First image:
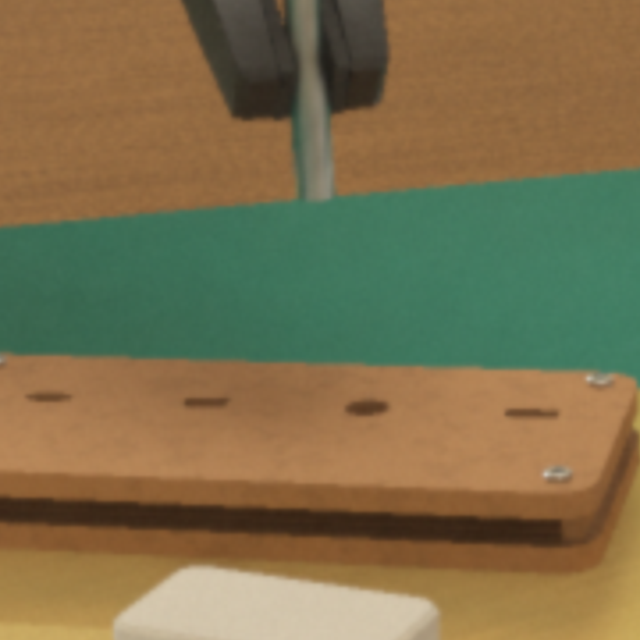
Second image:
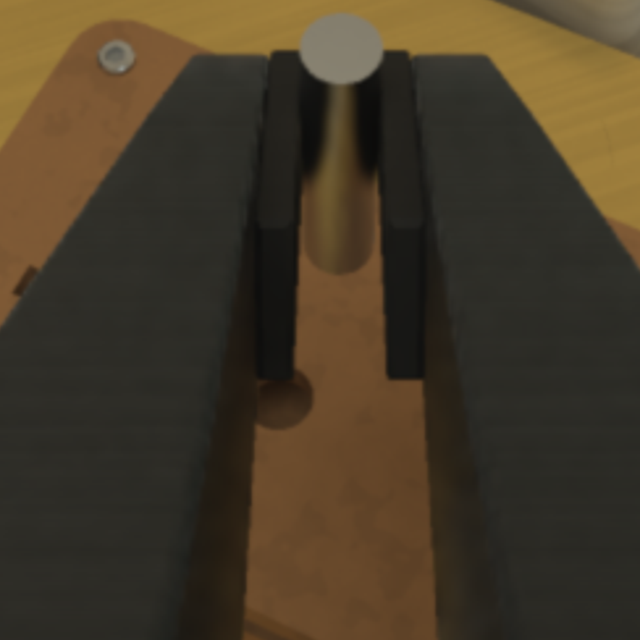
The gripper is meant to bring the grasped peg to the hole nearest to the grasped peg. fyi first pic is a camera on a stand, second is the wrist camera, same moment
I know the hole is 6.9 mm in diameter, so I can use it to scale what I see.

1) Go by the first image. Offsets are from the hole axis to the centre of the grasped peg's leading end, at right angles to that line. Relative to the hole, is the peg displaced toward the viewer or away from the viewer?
Toward the viewer

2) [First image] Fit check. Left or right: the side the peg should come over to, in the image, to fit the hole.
Right
